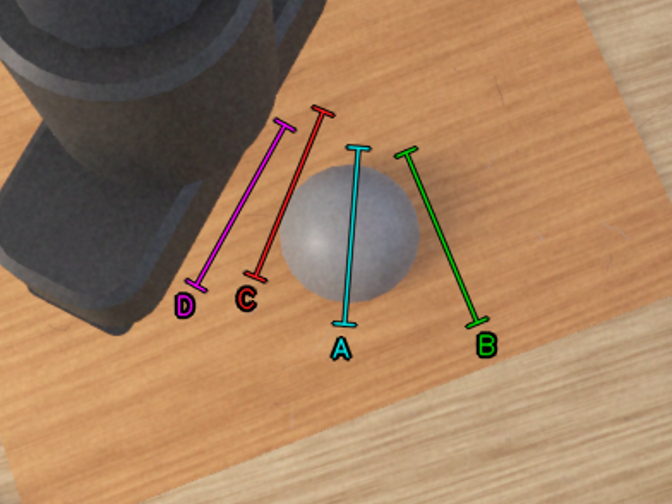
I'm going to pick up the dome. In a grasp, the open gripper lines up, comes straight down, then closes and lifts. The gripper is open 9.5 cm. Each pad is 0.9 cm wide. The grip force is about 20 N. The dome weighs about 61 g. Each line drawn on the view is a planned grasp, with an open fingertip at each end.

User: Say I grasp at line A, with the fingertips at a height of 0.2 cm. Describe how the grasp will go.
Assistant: It's held firmly, and lifts cleanly.
